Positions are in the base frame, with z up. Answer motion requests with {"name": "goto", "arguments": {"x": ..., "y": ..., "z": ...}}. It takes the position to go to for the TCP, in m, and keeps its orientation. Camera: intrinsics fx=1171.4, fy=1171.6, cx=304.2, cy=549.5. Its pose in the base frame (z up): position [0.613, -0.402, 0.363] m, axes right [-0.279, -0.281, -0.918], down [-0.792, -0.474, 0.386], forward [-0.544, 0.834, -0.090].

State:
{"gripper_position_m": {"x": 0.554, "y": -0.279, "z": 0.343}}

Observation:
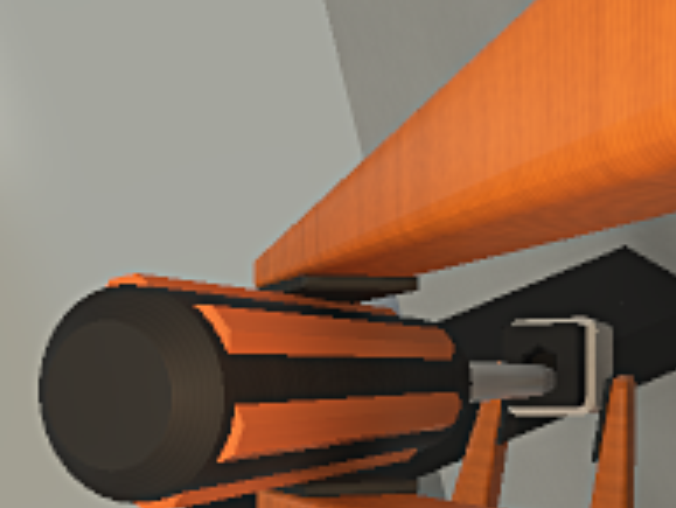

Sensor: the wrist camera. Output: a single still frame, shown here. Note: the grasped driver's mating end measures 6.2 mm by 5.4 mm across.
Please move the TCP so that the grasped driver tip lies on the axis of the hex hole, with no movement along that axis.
{"name": "goto", "arguments": {"x": 0.556, "y": -0.278, "z": 0.343}}
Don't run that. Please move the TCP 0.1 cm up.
{"name": "goto", "arguments": {"x": 0.554, "y": -0.279, "z": 0.344}}
